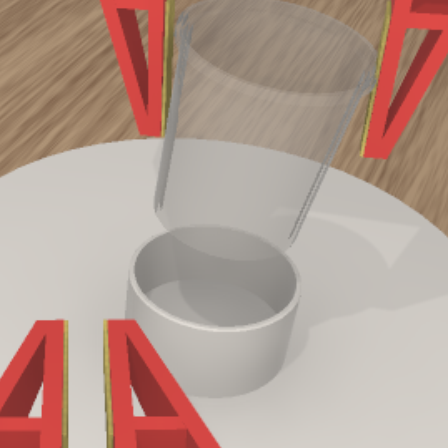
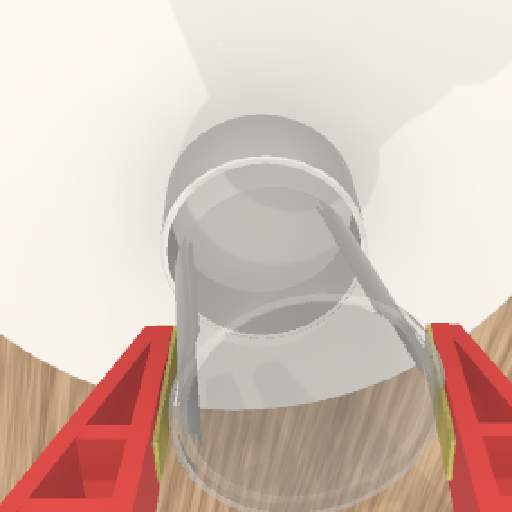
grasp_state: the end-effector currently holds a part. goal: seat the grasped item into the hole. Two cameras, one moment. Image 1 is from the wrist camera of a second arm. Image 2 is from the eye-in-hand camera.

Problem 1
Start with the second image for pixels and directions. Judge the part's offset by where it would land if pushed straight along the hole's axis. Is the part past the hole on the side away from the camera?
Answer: No

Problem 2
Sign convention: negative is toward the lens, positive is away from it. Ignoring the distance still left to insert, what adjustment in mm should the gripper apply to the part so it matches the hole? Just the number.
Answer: 4

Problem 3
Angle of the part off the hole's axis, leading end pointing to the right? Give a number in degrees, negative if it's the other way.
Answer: -7

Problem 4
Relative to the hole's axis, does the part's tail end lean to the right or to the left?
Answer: Right
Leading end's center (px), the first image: (225, 213)
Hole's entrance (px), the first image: (214, 273)
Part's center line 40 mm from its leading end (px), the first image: (278, 43)
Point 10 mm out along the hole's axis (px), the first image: (220, 237)
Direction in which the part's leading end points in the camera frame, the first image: [-0.12, 0.71, 0.69]
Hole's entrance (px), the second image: (264, 253)
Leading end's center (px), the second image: (266, 272)
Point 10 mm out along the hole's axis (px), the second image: (266, 280)
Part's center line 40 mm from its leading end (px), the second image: (310, 413)
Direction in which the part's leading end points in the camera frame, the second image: [-0.15, -0.55, 0.82]
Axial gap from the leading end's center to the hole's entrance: 14 mm
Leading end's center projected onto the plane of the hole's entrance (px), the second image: (264, 235)
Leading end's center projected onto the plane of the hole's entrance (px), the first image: (217, 263)
